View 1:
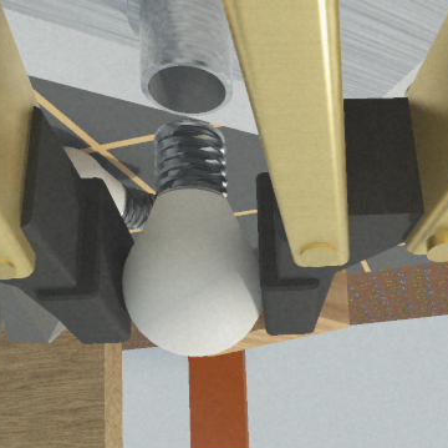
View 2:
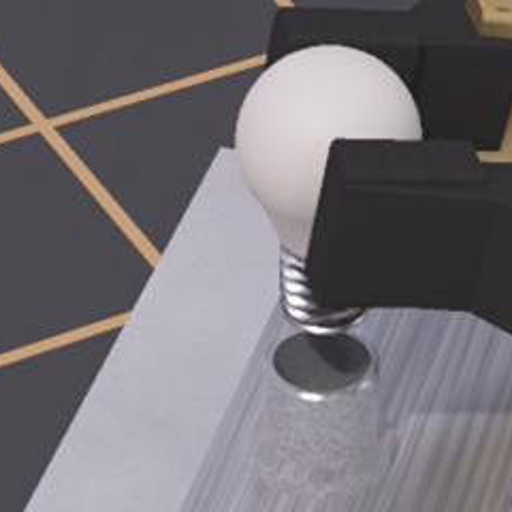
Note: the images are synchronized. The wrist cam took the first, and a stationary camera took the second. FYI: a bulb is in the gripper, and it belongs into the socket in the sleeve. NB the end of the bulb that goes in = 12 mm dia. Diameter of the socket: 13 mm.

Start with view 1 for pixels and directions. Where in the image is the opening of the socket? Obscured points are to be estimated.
[187, 91]
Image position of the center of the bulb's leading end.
[190, 137]
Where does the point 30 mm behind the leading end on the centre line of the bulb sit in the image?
[196, 312]
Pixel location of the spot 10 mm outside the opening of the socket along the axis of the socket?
[189, 146]
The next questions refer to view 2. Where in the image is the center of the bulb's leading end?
[325, 308]
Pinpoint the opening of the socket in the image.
[321, 359]
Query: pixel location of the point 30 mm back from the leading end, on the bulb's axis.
[328, 110]
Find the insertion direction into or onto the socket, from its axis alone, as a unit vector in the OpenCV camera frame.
[0.04, 0.73, 0.68]
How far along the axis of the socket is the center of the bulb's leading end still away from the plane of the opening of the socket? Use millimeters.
9 mm
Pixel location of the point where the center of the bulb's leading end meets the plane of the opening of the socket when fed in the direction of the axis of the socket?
[324, 360]
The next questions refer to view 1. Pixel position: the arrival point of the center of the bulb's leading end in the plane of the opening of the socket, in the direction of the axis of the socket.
[188, 90]
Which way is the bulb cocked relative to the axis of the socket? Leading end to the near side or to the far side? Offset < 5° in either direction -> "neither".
neither
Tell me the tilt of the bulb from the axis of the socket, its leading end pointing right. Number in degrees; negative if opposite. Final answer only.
0
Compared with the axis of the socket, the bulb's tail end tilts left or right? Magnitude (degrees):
0°
